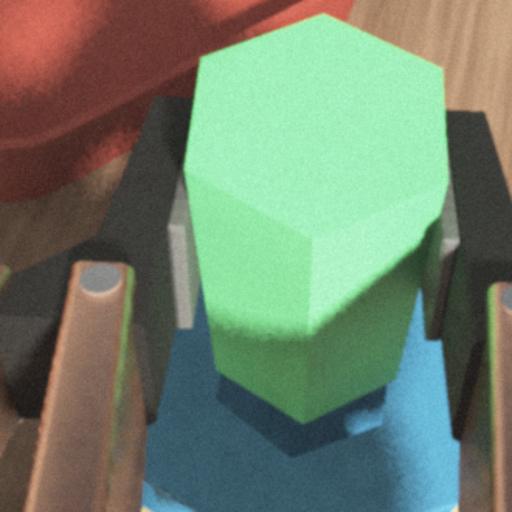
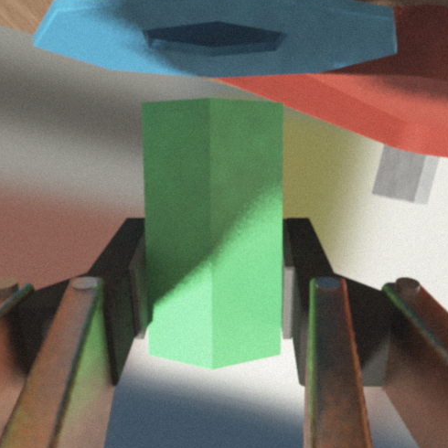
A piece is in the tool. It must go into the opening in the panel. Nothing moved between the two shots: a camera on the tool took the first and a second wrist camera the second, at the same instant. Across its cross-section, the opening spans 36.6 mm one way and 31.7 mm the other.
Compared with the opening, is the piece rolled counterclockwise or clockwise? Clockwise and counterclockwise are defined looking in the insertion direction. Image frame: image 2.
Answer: counterclockwise

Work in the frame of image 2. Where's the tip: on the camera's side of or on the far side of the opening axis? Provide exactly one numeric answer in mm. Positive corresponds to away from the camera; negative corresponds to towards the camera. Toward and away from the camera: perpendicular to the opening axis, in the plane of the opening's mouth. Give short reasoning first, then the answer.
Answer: Image 2: tip at (214, 106), opening at (214, 41)
Image 1: tip at (308, 327), opening at (305, 366)
Let g be the gap along the axis, d the offset away from image 2's camera, and s the offset to the right in image 2
s ≈ -0.1 mm
In image 2 it looks 14.6 mm out along the axis: 0.98 g + 0.21 d = 14.6
In image 1 it looks 7.0 mm out along the axis: 0.41 g + 0.91 d + 0.05 s = 7.0
Solving: g = 14.7 mm, d = 1.1 mm
Final answer: +1.1
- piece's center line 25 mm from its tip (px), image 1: (311, 255)
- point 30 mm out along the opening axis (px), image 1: (309, 291)
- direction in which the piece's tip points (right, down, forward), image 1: [-0.01, 0.54, 0.84]
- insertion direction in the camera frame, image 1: [-0.01, 0.54, 0.84]
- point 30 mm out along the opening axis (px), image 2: (215, 171)
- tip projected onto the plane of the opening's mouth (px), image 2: (214, 42)
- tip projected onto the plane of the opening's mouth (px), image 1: (306, 361)
